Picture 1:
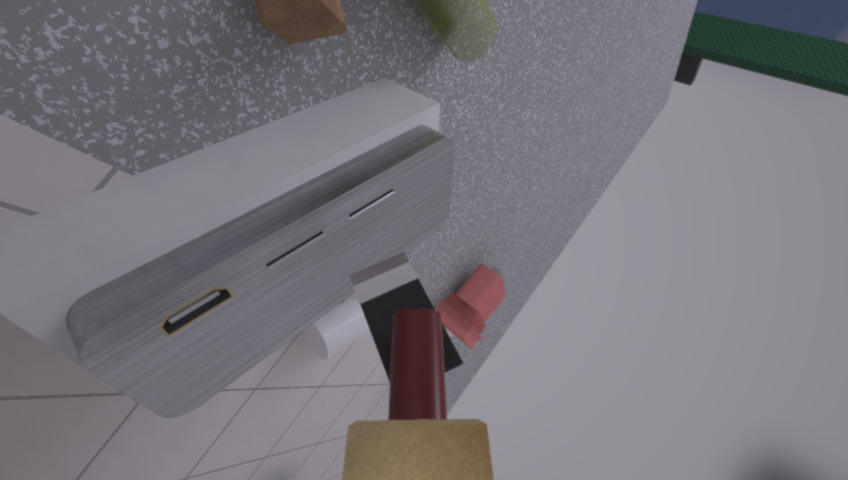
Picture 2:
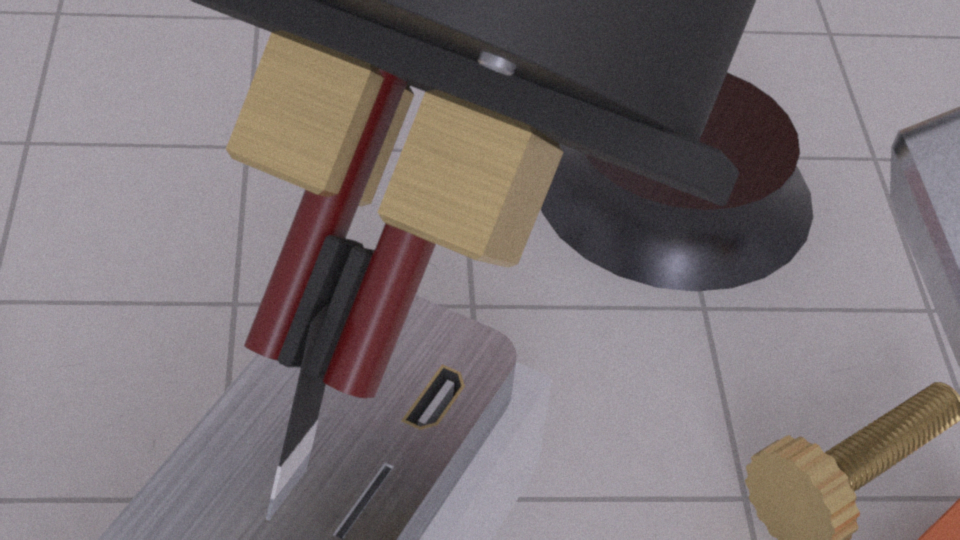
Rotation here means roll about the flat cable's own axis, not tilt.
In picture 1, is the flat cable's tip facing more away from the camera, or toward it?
Away

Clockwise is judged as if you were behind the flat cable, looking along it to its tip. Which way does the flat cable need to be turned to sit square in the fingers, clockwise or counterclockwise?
Clockwise
